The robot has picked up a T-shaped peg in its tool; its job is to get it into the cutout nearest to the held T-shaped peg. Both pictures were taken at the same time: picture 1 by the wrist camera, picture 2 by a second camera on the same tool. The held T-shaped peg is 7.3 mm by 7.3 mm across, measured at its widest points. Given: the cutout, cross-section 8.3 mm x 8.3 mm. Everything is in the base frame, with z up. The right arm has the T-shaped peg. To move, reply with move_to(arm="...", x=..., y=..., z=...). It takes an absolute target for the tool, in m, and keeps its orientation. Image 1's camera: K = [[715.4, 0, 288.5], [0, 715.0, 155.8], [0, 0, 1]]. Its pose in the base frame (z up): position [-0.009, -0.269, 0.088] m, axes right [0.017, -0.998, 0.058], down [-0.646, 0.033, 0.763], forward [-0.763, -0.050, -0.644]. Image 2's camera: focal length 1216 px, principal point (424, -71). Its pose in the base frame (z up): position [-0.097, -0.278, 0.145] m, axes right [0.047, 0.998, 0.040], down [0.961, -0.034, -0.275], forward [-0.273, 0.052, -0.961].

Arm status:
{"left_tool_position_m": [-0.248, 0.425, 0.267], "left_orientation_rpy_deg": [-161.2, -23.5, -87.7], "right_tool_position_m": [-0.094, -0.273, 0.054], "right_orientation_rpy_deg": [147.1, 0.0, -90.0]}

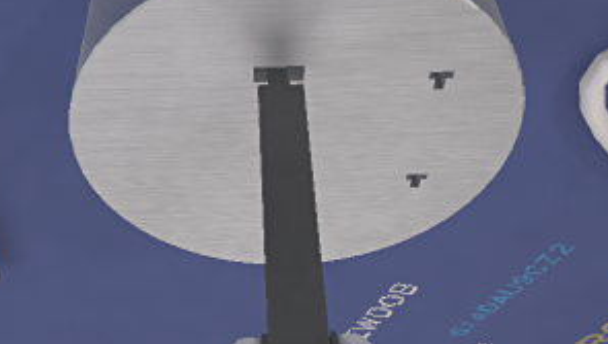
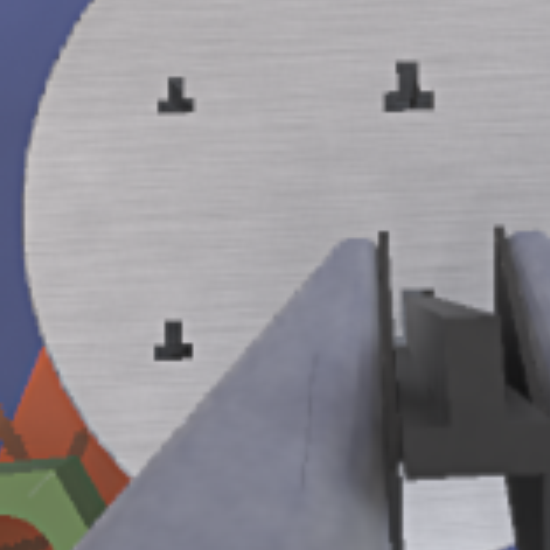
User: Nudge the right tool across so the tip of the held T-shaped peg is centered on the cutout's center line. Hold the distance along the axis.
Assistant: move_to(arm="right", x=-0.094, y=-0.273, z=0.054)
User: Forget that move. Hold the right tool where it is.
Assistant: move_to(arm="right", x=-0.094, y=-0.273, z=0.054)
